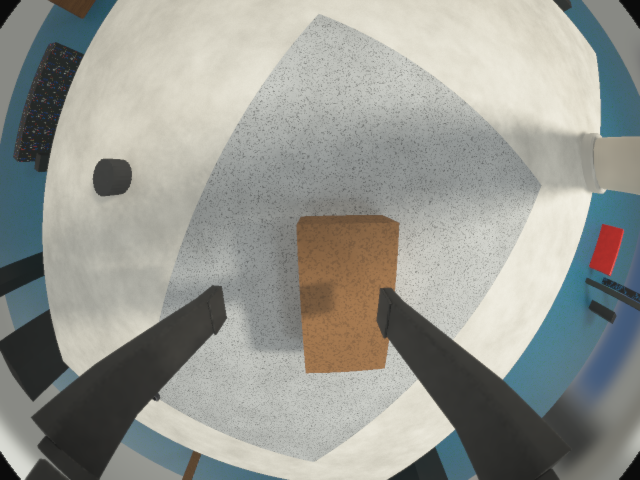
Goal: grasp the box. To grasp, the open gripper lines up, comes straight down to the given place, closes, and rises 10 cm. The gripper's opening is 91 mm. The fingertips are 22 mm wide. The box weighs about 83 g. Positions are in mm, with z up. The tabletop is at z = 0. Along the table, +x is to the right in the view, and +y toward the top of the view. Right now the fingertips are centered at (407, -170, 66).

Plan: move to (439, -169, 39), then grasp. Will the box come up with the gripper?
Yes

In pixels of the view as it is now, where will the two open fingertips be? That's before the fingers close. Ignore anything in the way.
(282, 285) and (411, 284)

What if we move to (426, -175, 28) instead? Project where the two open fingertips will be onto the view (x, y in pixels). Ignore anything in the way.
(268, 286) and (390, 285)

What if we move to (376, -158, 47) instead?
(191, 272) and (323, 276)

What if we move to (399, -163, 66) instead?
(210, 292) and (364, 295)

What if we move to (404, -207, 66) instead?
(229, 349) and (366, 353)
